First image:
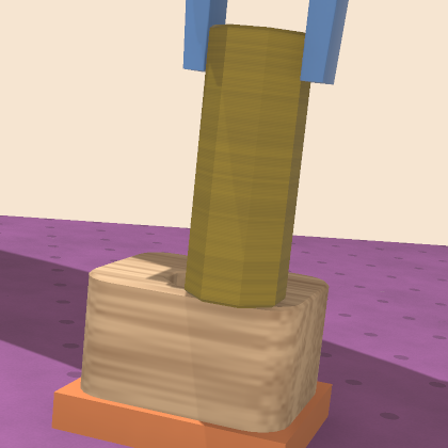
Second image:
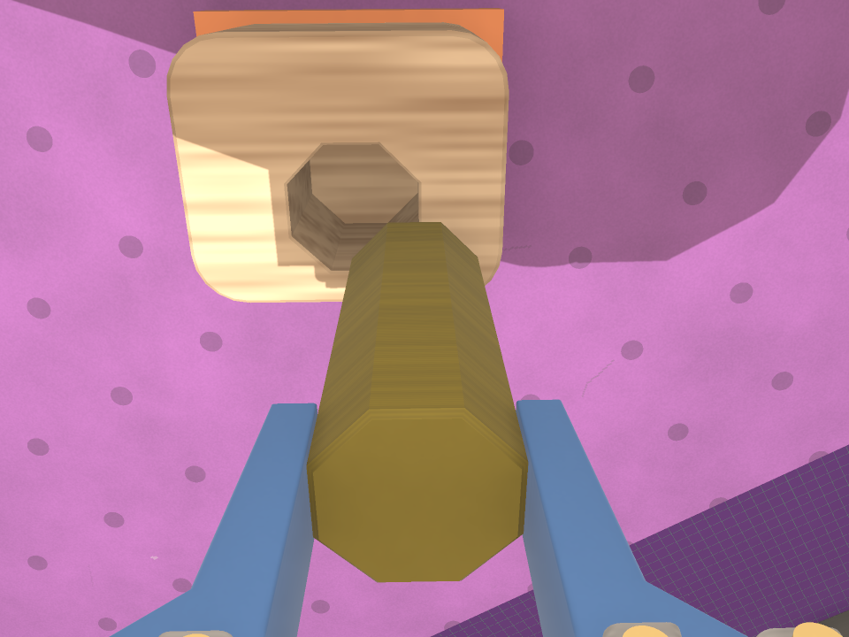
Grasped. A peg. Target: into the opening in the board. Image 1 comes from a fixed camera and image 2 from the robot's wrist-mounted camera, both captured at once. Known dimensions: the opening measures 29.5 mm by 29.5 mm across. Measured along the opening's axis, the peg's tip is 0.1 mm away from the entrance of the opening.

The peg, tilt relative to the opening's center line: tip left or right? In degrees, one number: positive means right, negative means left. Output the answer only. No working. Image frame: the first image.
0

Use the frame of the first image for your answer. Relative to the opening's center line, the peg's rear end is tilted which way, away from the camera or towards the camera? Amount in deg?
0°

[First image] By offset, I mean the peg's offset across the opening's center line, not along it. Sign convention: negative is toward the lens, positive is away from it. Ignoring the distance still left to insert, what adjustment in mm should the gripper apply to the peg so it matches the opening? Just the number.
20.5

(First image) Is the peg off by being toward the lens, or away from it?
Toward the lens, 20.5 mm.
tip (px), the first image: (234, 296)
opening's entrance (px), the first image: (211, 281)
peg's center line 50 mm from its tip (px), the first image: (252, 135)
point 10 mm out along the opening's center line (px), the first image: (214, 251)
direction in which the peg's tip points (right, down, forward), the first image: [-0.10, 0.98, 0.18]
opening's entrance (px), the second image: (354, 210)
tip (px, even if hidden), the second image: (415, 280)
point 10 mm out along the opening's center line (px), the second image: (350, 223)
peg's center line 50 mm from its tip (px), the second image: (416, 387)
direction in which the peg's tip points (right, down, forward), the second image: [-0.02, -0.42, 0.91]
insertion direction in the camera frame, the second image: [-0.02, -0.42, 0.91]
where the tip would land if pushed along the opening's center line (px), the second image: (415, 280)
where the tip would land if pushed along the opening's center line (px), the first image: (234, 297)
